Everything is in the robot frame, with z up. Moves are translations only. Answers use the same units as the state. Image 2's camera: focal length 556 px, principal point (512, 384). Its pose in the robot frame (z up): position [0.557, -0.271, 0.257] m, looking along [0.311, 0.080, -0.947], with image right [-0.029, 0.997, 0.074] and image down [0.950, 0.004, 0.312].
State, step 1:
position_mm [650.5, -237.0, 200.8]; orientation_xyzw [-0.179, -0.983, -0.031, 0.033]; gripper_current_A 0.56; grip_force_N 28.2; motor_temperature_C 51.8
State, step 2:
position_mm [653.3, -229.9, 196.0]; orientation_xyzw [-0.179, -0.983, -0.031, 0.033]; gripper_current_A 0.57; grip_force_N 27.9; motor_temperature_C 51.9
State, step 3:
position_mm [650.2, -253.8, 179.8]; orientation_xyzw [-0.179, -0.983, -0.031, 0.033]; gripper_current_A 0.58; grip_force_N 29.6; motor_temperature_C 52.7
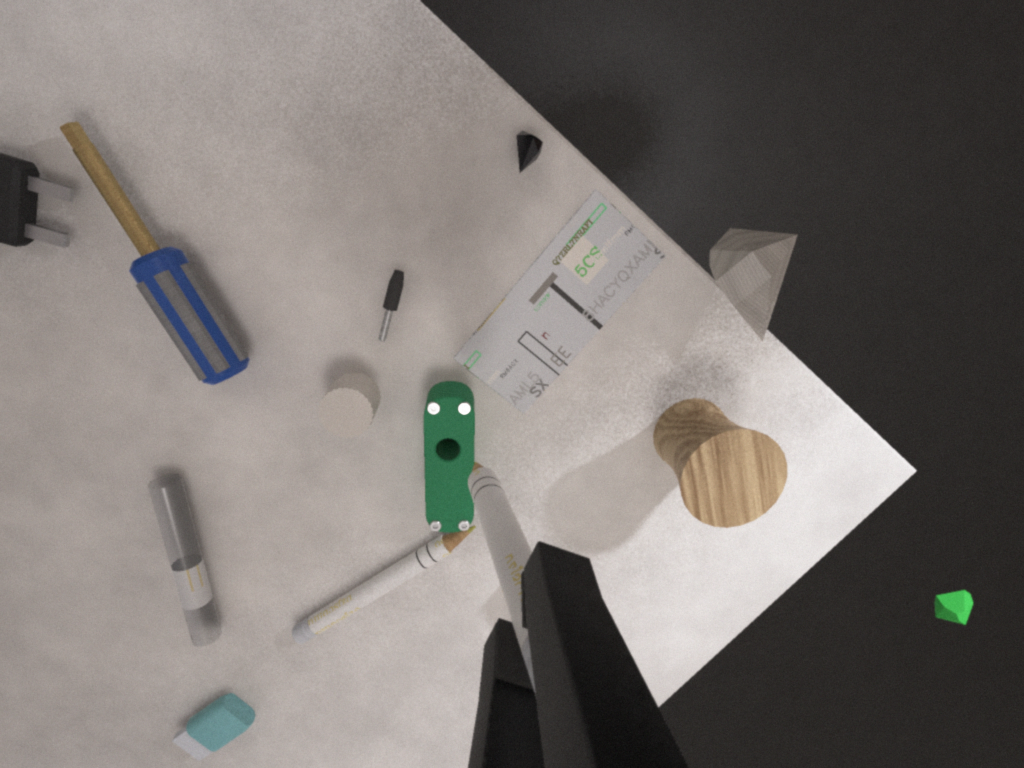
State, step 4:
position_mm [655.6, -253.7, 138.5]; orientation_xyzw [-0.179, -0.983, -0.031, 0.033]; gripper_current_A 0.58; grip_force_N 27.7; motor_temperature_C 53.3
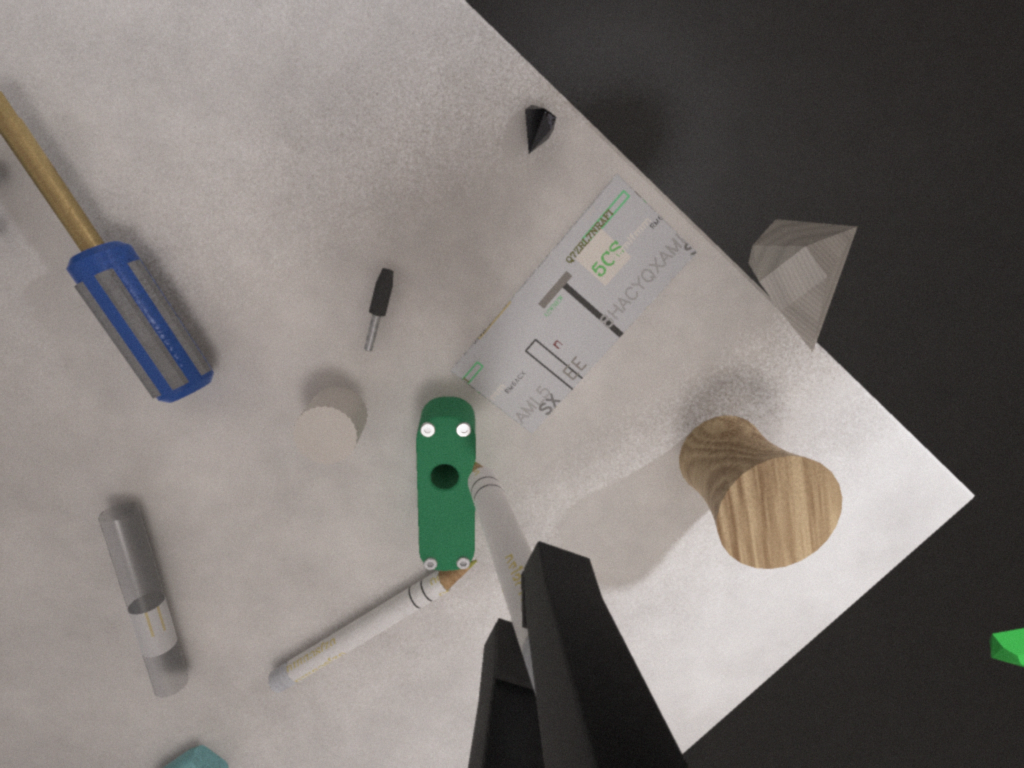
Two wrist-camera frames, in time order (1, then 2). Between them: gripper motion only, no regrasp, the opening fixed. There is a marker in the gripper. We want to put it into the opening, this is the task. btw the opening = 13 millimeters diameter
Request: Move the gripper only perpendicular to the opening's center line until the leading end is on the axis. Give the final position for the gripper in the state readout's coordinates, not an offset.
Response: [665.4, -267.7, 138.5]
